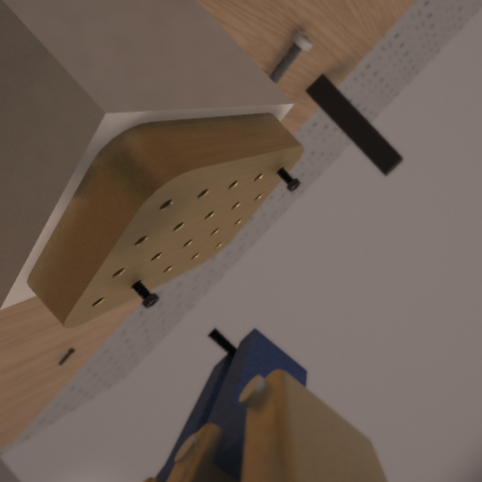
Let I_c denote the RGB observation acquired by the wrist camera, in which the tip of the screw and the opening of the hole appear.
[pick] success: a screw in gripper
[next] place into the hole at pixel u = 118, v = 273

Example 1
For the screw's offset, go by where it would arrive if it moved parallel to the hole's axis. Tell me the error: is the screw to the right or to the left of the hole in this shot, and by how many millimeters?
To the right, 6.8 millimeters
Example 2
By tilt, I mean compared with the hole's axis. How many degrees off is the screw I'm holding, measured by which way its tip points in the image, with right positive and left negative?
-4.8°
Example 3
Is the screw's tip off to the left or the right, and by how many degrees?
The left, 4.8°
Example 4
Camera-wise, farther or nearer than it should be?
Nearer
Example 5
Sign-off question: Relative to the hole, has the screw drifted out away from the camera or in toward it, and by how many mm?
In toward the camera, 6.7 mm
